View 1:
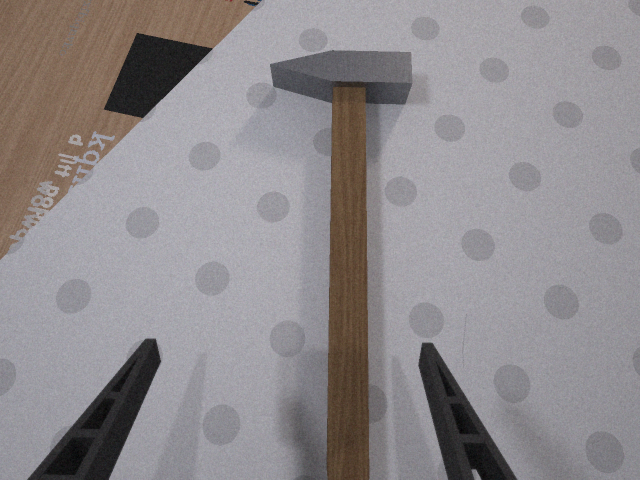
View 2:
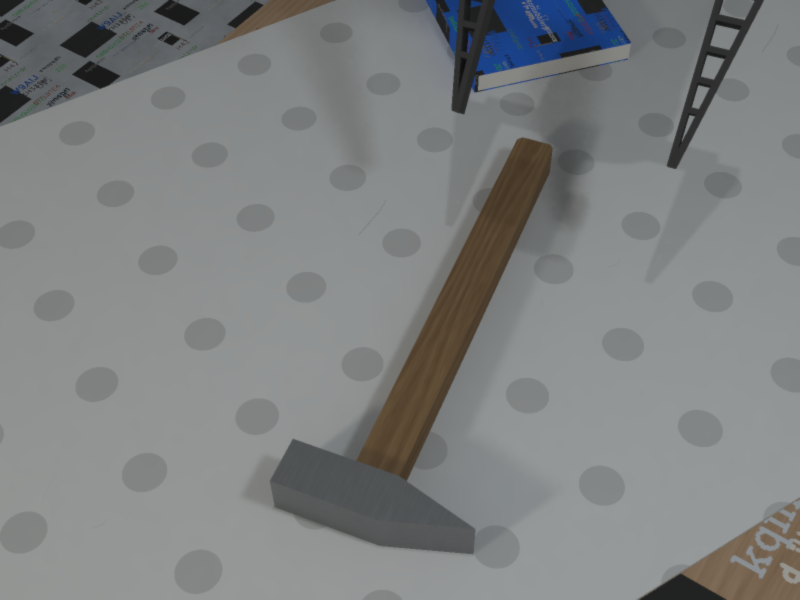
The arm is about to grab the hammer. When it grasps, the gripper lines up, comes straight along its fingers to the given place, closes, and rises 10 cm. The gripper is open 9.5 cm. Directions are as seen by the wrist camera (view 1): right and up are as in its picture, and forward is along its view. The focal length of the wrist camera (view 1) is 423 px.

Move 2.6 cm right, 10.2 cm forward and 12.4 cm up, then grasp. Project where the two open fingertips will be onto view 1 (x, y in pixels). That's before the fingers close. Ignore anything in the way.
[265, 101] and [423, 103]

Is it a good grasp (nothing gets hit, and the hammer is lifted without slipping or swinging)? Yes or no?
Yes

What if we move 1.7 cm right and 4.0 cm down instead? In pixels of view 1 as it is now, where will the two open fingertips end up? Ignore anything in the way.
[204, 459] and [465, 462]

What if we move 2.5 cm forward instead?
[180, 335] and [405, 338]

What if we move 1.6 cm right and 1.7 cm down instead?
[202, 396] and [463, 400]
